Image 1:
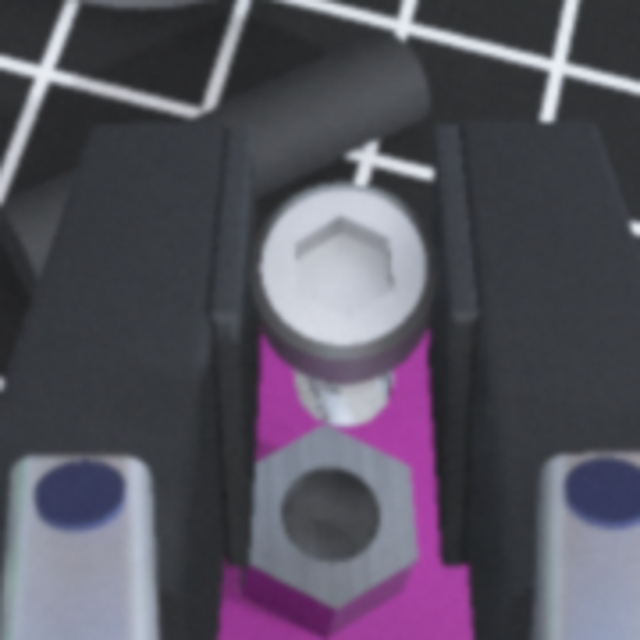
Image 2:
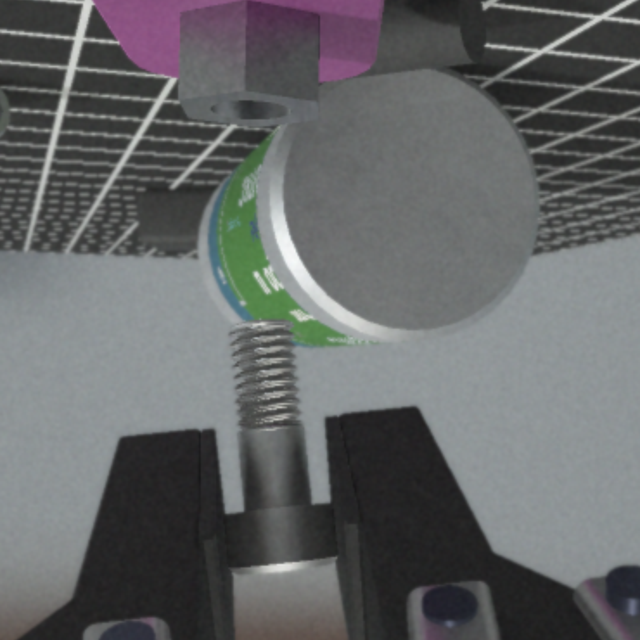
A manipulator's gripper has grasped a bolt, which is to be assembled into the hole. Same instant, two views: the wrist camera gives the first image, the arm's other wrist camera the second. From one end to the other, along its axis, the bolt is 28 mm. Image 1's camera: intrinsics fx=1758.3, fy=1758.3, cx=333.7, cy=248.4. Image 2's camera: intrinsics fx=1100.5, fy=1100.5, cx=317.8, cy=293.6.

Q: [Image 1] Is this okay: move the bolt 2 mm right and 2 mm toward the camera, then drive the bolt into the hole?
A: Not yet. Swing the bolt's rear end 4° right and 10° away from the camera, pivoting on its tip. Then make that move, and push it straight in.
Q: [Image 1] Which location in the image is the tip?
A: [344, 380]
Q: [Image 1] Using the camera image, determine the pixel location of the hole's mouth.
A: [330, 514]
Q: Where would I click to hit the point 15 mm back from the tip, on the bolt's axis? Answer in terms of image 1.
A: [344, 324]
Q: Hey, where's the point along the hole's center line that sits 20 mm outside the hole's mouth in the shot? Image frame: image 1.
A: [357, 432]
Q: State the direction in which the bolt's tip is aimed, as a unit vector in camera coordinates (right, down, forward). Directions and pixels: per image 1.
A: [0.01, 0.34, 0.94]
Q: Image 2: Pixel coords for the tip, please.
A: [260, 325]
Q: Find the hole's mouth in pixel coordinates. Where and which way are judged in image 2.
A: [250, 110]
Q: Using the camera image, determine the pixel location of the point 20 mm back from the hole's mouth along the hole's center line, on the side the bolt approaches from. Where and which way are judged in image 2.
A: [247, 283]
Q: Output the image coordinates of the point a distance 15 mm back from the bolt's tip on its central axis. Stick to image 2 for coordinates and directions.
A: [273, 454]
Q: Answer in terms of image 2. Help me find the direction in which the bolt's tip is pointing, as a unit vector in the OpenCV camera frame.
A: [-0.11, -0.97, 0.20]
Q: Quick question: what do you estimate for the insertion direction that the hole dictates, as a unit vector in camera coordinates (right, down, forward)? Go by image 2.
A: [0.02, -1.00, 0.07]
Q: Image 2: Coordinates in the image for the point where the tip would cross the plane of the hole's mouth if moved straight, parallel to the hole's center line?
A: [264, 115]
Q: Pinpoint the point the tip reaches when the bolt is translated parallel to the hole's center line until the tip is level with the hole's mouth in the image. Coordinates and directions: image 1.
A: [313, 487]
